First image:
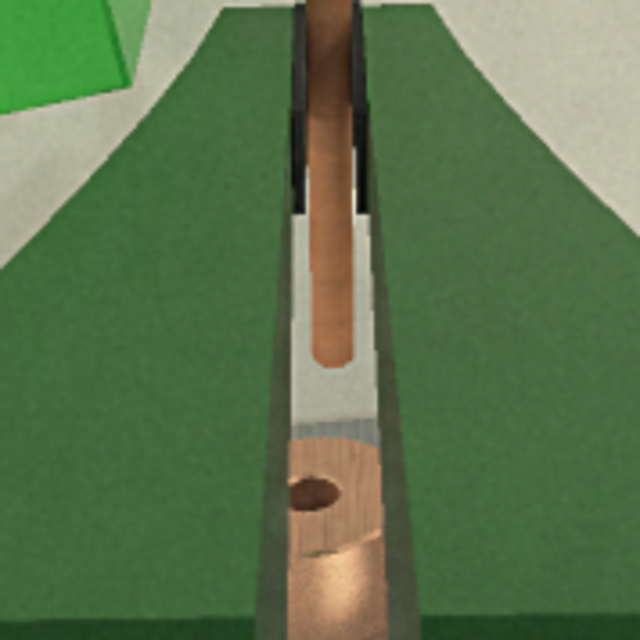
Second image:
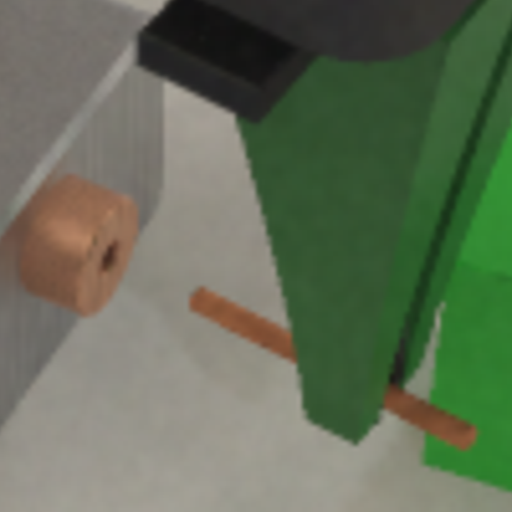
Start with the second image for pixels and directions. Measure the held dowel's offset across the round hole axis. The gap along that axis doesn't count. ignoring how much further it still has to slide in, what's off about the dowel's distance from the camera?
it's too close
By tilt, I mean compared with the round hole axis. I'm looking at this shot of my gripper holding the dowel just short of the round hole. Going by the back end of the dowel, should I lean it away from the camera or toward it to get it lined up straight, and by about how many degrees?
Away from the camera, 3°
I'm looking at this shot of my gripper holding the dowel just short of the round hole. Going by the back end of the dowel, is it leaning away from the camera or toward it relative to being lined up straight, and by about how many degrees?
Toward the camera, 3°
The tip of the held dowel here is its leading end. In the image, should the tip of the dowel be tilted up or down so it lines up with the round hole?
down
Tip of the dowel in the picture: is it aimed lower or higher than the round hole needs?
higher
